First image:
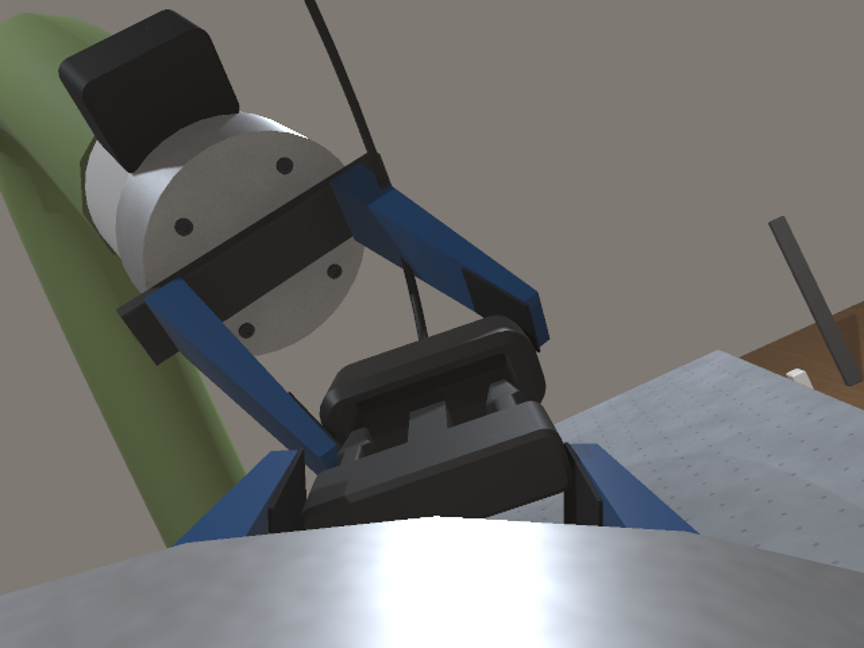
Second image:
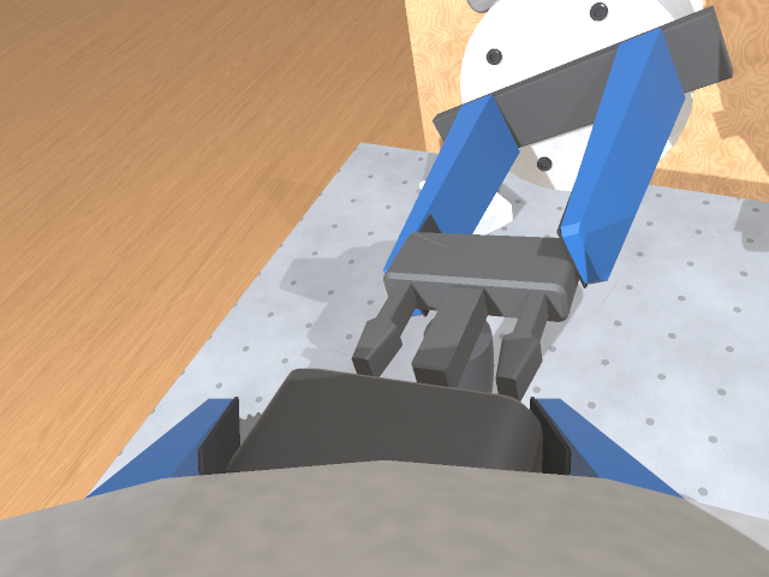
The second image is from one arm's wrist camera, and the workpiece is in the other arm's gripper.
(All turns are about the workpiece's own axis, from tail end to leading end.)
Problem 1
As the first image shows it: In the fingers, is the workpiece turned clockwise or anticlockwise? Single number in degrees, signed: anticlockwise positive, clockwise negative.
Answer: 18
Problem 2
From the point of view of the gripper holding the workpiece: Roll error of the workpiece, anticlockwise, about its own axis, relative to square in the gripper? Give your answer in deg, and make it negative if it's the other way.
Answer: 18
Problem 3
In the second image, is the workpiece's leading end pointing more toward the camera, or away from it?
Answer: Toward
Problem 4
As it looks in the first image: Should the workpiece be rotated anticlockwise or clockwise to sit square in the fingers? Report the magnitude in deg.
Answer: 18° clockwise
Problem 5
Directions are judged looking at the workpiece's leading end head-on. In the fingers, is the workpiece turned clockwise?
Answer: Yes
